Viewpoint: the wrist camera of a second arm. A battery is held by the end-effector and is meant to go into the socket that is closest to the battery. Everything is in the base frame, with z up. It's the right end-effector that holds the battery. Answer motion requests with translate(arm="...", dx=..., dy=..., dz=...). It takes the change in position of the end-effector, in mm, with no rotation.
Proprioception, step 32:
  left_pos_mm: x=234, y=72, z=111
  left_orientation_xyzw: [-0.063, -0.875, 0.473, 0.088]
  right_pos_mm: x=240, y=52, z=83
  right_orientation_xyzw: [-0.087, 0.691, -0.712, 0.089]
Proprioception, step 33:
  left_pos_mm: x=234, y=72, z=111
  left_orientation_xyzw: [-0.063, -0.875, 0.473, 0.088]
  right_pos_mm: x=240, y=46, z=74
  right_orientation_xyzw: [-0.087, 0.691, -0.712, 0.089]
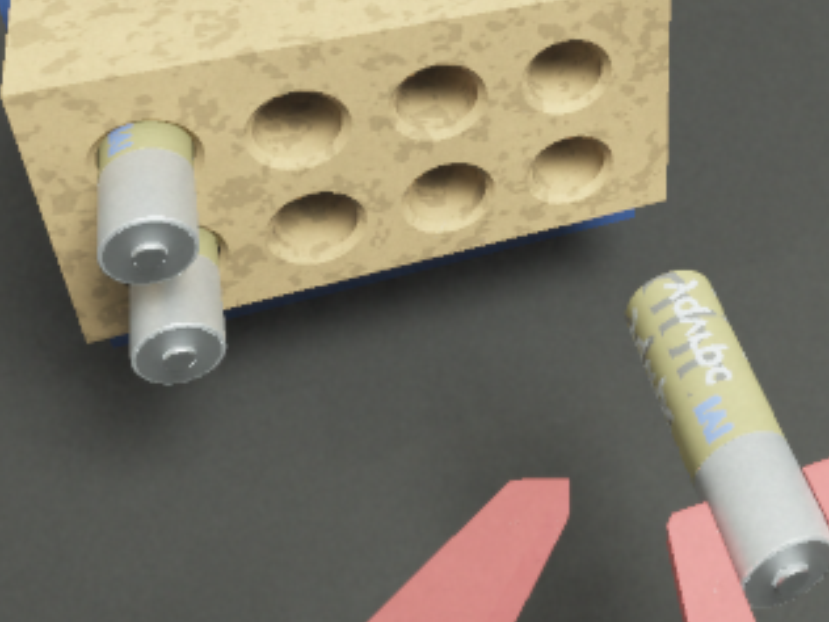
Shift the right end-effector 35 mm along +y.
translate(arm="right", dx=0, dy=35, dz=0)
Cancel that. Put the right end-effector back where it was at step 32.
translate(arm="right", dx=0, dy=6, dz=9)
